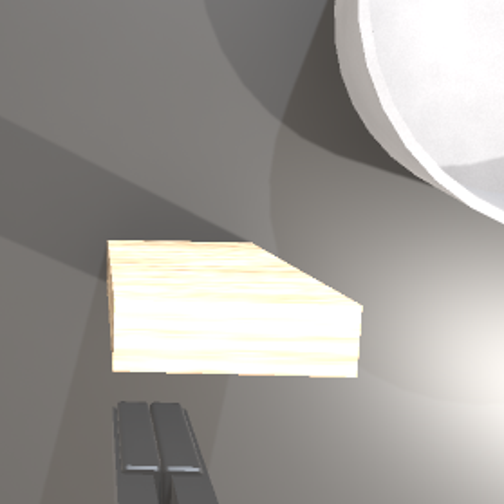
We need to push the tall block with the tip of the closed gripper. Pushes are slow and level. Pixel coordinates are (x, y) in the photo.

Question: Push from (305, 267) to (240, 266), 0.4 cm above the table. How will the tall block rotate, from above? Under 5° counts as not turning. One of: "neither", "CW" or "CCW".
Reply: neither
